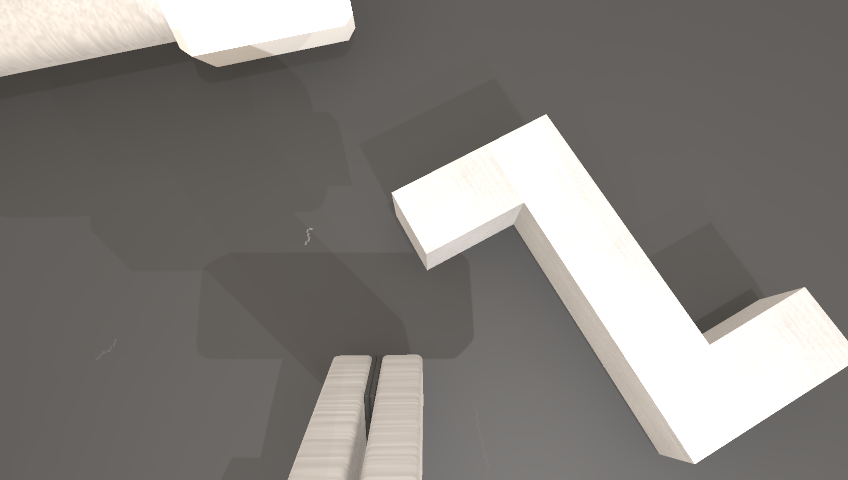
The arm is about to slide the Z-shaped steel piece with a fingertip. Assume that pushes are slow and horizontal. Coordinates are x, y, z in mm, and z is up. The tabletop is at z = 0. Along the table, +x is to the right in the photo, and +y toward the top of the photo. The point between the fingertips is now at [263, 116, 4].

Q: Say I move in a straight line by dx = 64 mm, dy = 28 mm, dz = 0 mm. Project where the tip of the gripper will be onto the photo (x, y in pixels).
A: [619, 272]

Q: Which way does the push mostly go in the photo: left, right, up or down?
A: right

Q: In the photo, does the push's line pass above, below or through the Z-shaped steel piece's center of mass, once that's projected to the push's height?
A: Through it

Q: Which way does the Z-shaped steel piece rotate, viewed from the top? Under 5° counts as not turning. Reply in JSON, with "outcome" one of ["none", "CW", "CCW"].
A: {"outcome": "none"}
